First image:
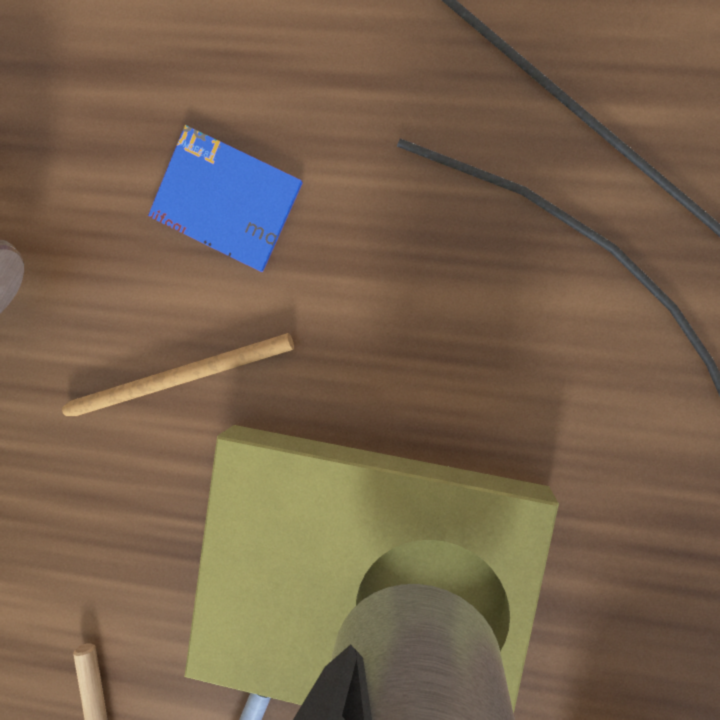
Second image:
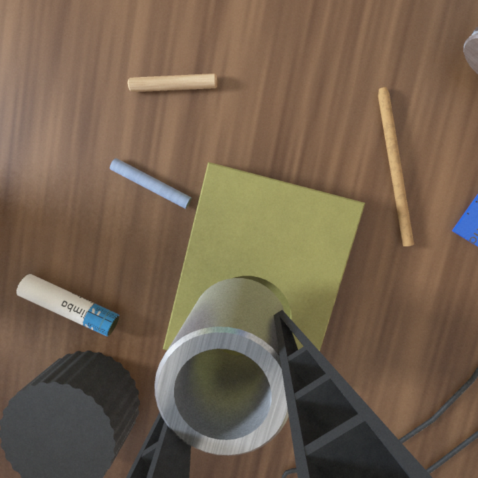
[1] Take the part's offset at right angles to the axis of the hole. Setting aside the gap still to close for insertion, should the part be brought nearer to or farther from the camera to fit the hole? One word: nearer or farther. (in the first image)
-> nearer
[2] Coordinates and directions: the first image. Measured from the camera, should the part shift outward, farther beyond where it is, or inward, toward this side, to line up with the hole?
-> Inward
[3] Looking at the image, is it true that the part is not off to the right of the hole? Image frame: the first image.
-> Yes
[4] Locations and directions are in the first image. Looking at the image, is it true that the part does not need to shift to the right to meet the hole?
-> No
